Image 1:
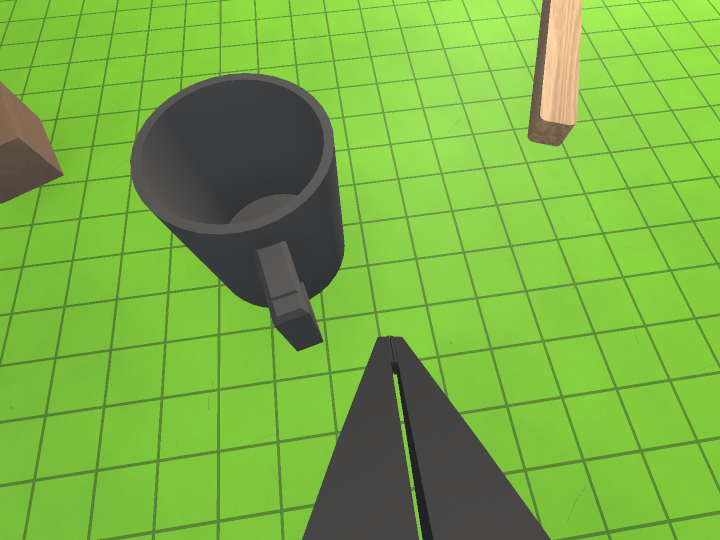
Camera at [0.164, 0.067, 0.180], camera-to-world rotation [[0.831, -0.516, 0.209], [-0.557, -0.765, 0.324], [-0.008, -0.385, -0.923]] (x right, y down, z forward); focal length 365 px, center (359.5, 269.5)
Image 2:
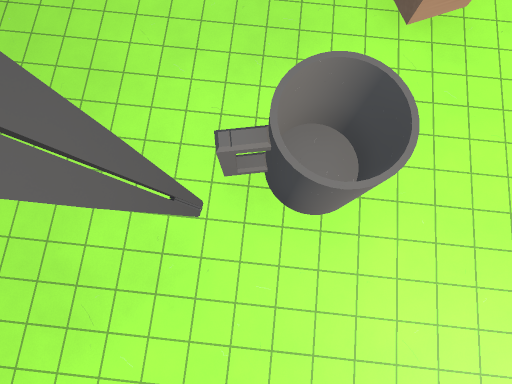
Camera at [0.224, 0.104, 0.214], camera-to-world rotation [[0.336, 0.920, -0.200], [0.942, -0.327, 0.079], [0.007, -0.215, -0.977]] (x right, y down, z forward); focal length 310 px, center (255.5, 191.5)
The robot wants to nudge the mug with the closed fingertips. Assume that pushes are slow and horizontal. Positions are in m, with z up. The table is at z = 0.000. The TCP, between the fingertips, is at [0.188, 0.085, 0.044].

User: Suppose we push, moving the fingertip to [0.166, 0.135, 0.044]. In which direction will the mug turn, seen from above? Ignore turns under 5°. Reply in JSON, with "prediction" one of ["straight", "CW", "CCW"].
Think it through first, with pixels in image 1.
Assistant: The push goes from [389, 341] to [271, 269].
In image 1, it goes mostly left.
The center of mass is at [269, 224]. Projected to the push's height, it's at [263, 214].
The push's line passes below the center of mass.
Pushing left, below the center of mass, turns it clockwise.
Answer: {"prediction": "CW"}
